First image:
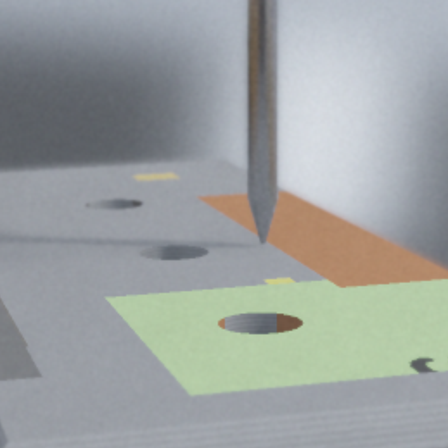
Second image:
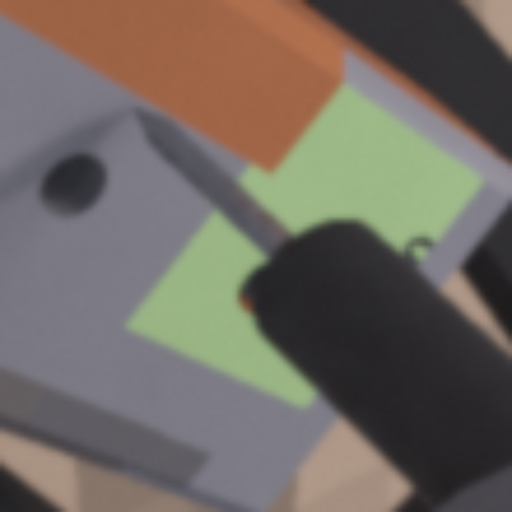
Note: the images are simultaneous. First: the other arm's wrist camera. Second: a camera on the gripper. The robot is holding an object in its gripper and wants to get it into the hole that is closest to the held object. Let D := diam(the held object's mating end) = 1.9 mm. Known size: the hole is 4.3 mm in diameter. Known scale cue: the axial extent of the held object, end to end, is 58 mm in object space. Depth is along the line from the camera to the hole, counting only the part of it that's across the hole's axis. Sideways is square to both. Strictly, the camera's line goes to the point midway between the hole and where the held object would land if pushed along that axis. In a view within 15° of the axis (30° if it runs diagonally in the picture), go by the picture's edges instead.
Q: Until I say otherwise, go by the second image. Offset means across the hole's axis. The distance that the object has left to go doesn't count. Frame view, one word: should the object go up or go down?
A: down
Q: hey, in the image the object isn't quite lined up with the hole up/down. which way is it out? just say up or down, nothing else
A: up
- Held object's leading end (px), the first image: [263, 243]
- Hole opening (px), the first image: [173, 252]
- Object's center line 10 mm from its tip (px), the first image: [262, 79]
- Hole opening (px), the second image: [73, 186]
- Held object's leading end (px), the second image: [135, 108]
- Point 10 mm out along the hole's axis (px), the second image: [167, 281]
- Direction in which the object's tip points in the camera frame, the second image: [-0.66, -0.58, 0.47]
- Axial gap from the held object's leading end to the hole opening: 0.2 mm
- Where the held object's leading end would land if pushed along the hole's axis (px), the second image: [134, 107]
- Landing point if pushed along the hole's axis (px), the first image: [263, 246]
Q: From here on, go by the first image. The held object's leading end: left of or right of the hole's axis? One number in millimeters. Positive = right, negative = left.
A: 5.5
